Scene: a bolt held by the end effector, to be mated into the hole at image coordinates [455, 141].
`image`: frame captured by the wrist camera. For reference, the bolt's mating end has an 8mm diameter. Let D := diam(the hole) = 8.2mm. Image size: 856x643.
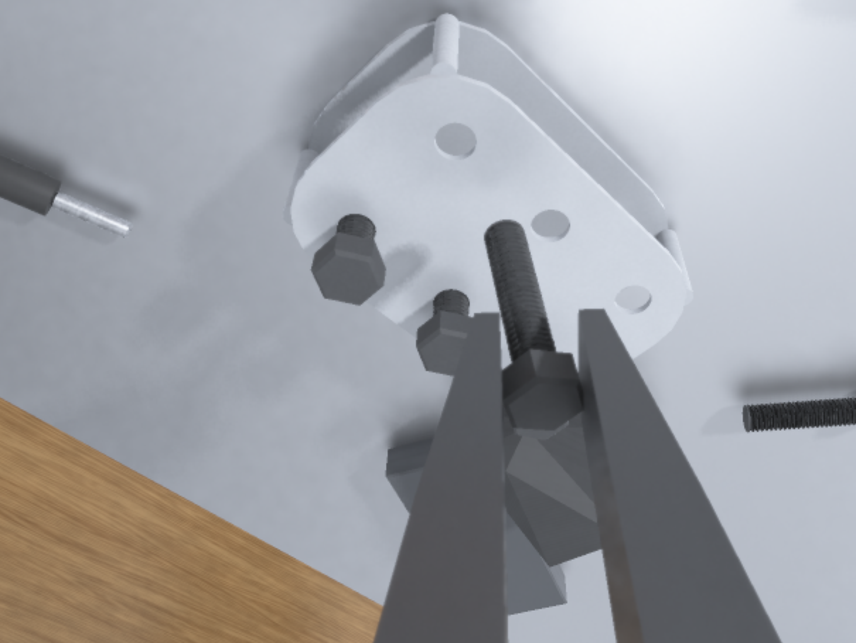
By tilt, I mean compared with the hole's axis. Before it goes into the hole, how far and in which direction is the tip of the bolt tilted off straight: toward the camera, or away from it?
5° toward the camera

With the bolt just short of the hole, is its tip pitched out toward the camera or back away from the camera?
Out toward the camera

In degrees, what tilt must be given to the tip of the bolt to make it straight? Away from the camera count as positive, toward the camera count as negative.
+5°

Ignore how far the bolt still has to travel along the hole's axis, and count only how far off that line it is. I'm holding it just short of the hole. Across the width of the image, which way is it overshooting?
To the right.

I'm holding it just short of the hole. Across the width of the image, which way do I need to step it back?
To the left.

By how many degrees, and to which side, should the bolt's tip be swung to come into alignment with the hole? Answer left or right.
8 degrees, right

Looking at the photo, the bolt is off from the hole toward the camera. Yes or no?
No

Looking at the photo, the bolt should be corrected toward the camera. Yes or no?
Yes
